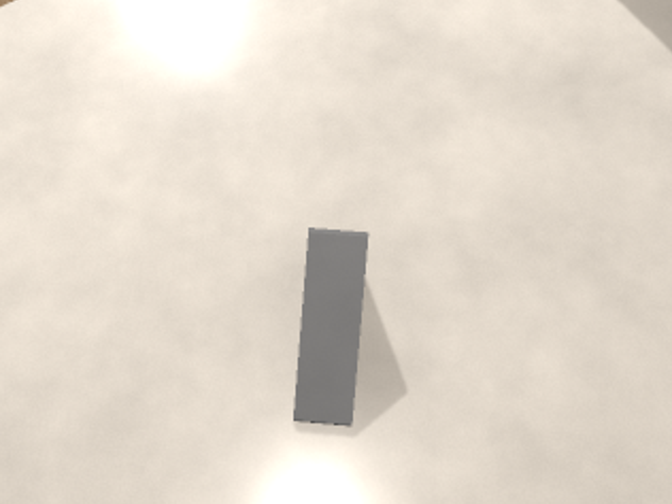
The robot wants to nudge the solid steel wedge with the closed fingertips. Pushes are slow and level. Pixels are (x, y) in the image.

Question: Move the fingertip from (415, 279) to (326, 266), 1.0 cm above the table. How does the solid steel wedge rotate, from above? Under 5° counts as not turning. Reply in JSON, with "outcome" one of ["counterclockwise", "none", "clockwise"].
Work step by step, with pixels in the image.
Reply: In the image, it goes mostly left.
The center of mass is at (331, 309).
The push's line passes above the center of mass.
Pushing left, above the center of mass, turns it counterclockwise.
Answer: {"outcome": "counterclockwise"}
